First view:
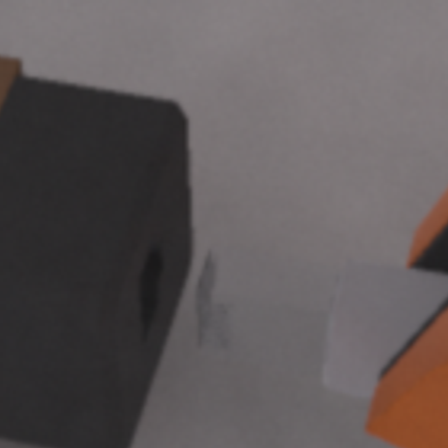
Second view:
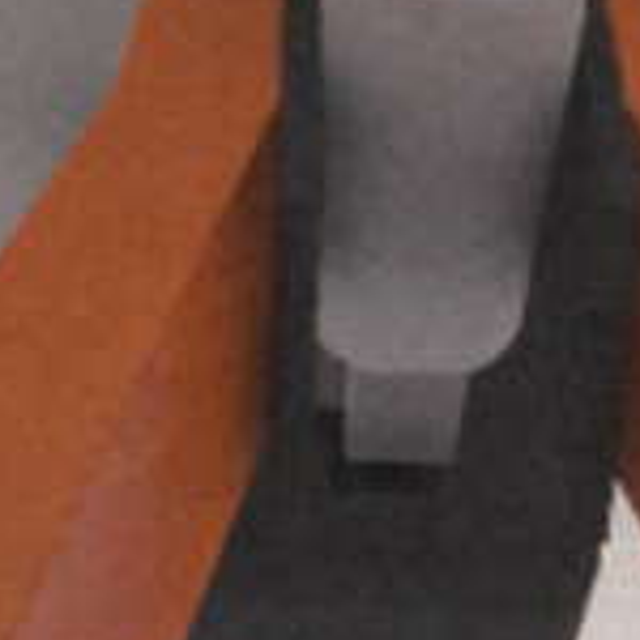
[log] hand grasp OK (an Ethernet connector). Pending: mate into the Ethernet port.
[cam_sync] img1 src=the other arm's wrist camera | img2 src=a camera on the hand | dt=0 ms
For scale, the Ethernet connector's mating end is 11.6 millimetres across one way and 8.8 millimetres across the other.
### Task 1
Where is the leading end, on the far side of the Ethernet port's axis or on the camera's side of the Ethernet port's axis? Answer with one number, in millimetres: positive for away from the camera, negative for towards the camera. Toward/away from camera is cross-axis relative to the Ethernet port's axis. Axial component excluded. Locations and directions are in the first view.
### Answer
-1
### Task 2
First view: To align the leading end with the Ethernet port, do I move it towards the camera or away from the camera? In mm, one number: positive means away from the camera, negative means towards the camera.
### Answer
1
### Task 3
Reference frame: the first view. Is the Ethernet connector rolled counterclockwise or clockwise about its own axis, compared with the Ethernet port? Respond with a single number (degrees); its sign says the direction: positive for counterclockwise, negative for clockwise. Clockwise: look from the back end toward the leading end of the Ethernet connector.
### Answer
-0.7
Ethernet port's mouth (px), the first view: [149, 290]
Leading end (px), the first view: [204, 299]
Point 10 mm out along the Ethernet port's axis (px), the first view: [234, 306]
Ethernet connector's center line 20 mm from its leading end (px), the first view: [379, 331]
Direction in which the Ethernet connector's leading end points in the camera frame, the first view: [-0.97, -0.18, 0.18]
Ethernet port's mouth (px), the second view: [382, 399]
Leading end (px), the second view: [397, 371]
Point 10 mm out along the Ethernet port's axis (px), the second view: [390, 333]
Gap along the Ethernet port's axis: 7 mm
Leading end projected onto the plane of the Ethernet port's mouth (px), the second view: [391, 414]
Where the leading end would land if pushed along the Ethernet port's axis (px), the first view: [147, 288]
